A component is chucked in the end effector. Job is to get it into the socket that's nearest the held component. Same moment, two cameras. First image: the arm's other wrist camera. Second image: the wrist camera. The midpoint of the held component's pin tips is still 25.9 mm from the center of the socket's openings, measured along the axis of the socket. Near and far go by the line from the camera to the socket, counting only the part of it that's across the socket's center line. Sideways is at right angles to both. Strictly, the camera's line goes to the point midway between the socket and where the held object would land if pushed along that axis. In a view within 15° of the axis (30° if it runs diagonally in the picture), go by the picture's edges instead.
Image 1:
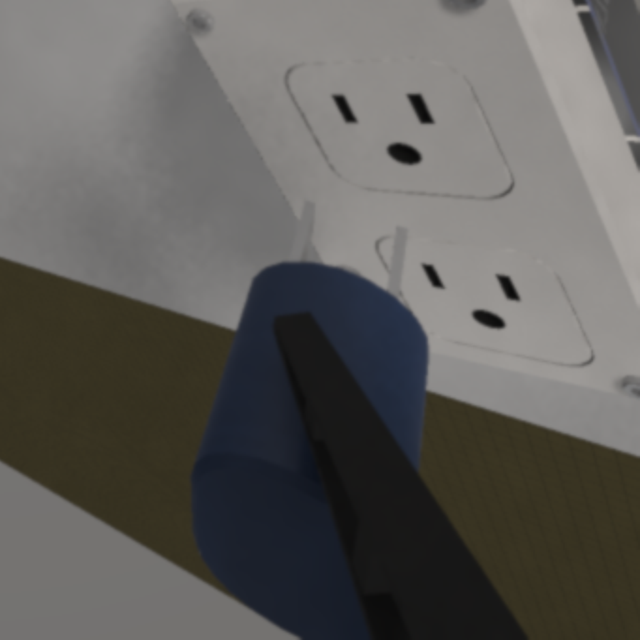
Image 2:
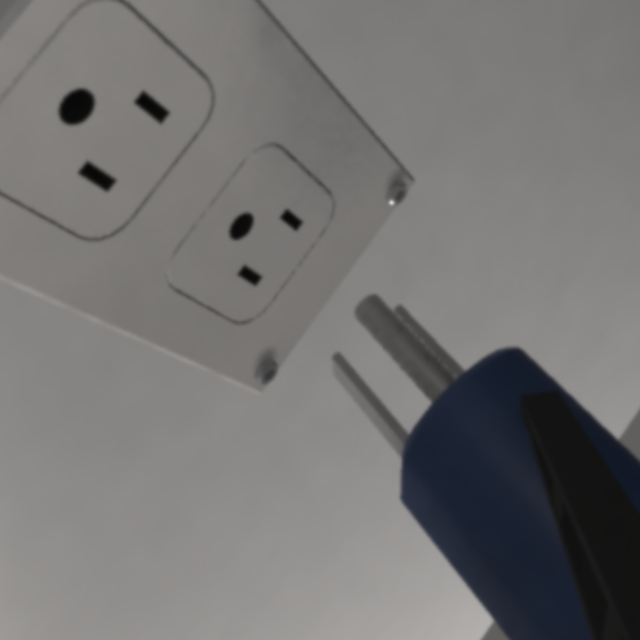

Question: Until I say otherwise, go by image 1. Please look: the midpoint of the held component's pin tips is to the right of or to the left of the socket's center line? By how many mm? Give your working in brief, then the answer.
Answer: Leading end at (351, 249), socket at (392, 130)
Gap along the axis ≈ 25.9 mm
Pushed straight in, it lands at (388, 133)
Its miss has a component of 2.5 px to the left
Scale that way ≈ 6.55 px/mm
Offset = 2.5 / 6.55 = 0.4 mm
=> 0.4 mm left
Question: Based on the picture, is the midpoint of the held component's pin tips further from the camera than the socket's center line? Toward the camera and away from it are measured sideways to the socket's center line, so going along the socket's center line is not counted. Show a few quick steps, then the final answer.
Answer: Image 1: leading end at (351, 249), socket at (392, 130)
Image 2: leading end at (364, 322), socket at (257, 238)
Let g be the gap along the axis, d the offset away from image 1's camera, and s the offset to the right in image 1
s ≈ -0.4 mm
In image 1 it looks 20.2 mm out along the axis: 0.75 g + 0.66 d = 20.2
In image 2 it looks 20.7 mm out along the axis: 0.82 g - 0.52 d - 0.26 s = 20.7
Solving: g = 25.9 mm, d = 1.2 mm
=> Yes
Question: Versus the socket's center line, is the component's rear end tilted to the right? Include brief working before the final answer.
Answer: Leading end at (351, 249)
30 mm back along its center line: (316, 419)
If it were straight, that would be at (293, 426)
The difference has a component of 19.8 px to the right
At about 8.99 px/mm, that's 19.8 / 8.99 = 2.2 mm
Its rear end leans asin(2.2 / 30) = 4° that way, so its leading end points to the left
=> Yes
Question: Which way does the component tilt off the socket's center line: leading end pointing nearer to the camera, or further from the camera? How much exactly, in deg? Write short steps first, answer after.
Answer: If it were straight, the component would be seen about 57° from end-on
It's seen about 48° from end-on
Its rear end leans 57 - 48 = 9° nearer to the camera, so its leading end points further from the camera
=> 9 degrees further
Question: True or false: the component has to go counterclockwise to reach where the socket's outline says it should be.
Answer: True.
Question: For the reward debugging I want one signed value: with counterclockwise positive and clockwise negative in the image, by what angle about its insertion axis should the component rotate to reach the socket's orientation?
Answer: 23°
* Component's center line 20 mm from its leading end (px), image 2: (464, 433)
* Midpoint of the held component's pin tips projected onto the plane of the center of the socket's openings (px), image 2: (258, 232)
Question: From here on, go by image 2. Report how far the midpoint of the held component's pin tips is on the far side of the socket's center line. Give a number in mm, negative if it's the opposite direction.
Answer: -0.8
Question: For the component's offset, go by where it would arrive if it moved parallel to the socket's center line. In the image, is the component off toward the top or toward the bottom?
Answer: Top
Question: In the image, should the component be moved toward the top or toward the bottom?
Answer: Bottom
